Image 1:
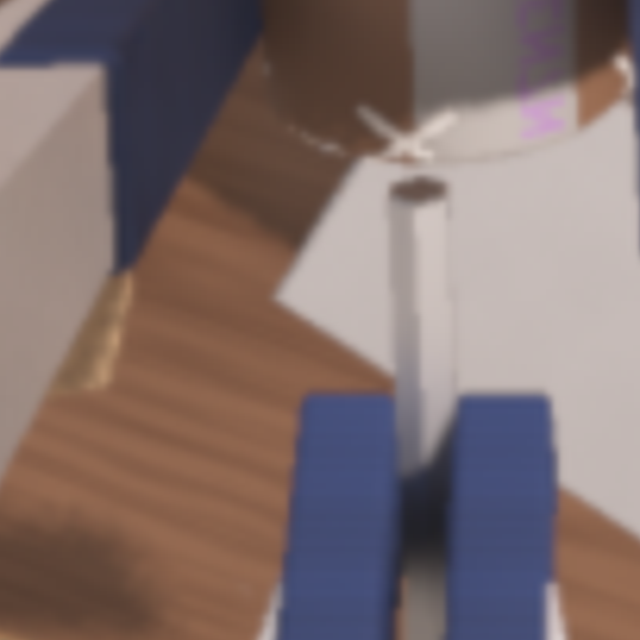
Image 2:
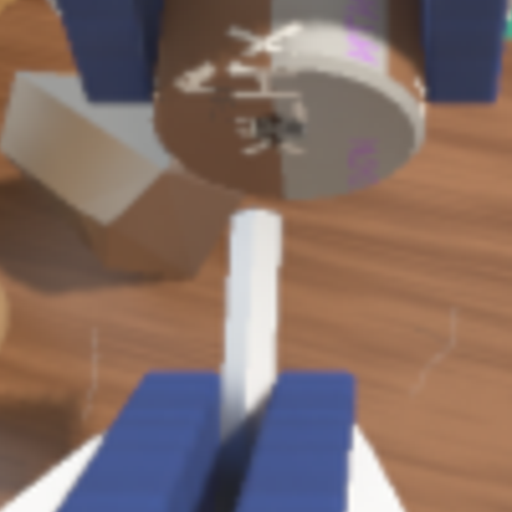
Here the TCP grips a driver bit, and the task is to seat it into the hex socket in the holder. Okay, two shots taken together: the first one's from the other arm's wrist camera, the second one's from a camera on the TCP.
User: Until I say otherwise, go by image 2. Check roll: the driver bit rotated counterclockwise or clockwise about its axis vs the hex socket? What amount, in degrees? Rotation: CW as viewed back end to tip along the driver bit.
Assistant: Unclear from this view: somewhere between 31 degrees clockwise and 13 degrees counterclockwise. I'd look again from closer, or from another side.

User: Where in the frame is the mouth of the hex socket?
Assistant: (276, 132)

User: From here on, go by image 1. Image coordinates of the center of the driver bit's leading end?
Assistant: (418, 188)

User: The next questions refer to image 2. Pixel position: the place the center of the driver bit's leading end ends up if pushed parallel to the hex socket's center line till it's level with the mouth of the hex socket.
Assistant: (261, 144)

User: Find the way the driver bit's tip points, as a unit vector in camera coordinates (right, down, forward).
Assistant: [0.01, -0.86, 0.51]

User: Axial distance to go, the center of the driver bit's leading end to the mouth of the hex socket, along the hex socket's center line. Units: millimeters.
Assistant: 8.9 mm

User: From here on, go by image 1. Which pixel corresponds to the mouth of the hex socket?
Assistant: (433, 96)

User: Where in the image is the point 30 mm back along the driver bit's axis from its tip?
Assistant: (431, 526)

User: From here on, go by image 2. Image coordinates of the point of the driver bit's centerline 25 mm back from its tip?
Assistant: (245, 453)

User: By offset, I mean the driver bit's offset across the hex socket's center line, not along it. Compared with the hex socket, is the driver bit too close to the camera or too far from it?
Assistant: Too far

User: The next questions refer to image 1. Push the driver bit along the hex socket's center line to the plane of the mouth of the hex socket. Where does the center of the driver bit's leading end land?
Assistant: (413, 83)

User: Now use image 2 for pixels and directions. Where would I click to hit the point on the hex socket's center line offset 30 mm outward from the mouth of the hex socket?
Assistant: (264, 404)

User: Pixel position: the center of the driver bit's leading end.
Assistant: (257, 218)

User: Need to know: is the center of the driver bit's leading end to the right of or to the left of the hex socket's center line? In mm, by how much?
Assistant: Left, 1.6 mm
